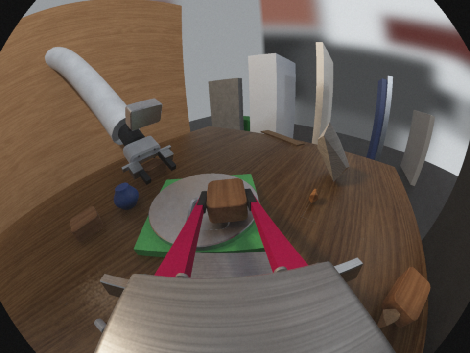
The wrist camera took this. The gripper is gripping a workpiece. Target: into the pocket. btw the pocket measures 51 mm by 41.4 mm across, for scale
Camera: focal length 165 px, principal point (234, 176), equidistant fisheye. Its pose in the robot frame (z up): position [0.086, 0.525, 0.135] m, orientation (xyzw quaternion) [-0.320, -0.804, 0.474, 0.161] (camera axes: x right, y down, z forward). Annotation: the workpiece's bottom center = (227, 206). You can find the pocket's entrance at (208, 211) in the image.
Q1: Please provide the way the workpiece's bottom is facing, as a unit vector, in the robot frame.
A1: [-0.02, 0.03, -1.00]

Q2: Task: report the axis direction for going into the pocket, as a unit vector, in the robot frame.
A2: [0.00, 0.00, -1.00]

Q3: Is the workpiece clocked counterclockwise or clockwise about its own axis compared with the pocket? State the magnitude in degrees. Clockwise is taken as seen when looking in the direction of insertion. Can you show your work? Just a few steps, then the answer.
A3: Across its bottom, its midline runs from (210, 208) to (244, 204)
Matched to the pocket, that would run from (210, 208) to (244, 205)
So it's rolled about 1° counterclockwise
Final answer: counterclockwise, 1°

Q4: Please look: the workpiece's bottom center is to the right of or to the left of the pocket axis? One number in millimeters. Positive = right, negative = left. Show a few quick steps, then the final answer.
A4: Bottom at (227, 206), pocket at (208, 211)
Gap along the axis ≈ 4.2 mm
Pushed straight in, it lands at (228, 209)
Its miss has a component of 19.7 px right
Scale that way ≈ 0.93 px/mm
Offset = 19.7 / 0.93 = 21.2 mm
Final answer: 21.2

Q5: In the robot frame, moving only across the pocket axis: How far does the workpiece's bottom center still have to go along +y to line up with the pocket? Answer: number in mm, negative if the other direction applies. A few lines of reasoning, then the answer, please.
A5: Move right ≈ -21.2 mm, along [-0.85, 0.53, 0.00]
Move to the far side ≈ 2.0 mm, along [-0.53, -0.85, 0.00]
y: -21.2 × 0.53 + 2.0 × -0.85 = -12.9 mm
Final answer: -12.9

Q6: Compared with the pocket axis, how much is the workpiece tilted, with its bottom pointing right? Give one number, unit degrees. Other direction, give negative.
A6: 2

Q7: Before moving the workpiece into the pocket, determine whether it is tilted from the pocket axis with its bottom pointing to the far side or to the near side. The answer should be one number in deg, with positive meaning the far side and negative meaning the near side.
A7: -1
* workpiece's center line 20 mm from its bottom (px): (225, 191)
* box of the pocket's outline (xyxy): [186, 195, 228, 229]
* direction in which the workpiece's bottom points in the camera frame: [0.07, 0.87, 0.49]
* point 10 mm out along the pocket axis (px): (207, 204)
